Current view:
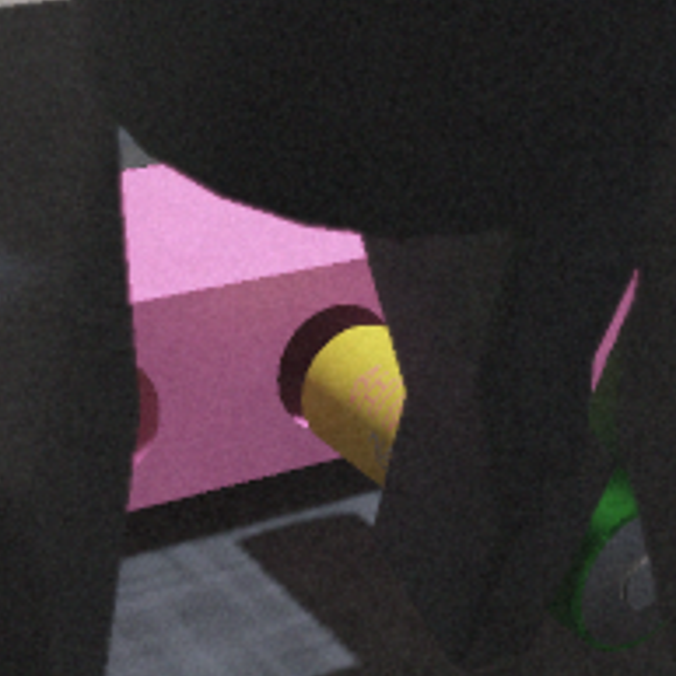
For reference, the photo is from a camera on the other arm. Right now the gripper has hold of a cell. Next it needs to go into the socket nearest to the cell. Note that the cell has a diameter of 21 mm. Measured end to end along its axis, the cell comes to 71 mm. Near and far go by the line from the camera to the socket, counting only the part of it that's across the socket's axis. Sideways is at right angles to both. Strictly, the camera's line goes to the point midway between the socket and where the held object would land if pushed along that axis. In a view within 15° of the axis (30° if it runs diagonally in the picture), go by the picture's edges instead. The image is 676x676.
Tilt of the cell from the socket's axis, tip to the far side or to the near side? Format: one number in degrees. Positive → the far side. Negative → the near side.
0.0
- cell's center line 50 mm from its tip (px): (545, 514)
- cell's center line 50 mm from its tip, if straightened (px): (545, 514)
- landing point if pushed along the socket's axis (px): (335, 370)
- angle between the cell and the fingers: 67.0 degrees
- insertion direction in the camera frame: [-0.46, -0.34, 0.82]
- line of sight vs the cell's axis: 38.0 degrees
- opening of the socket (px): (336, 367)
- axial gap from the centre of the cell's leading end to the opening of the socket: 7.4 mm
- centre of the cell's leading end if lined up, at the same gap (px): (359, 383)
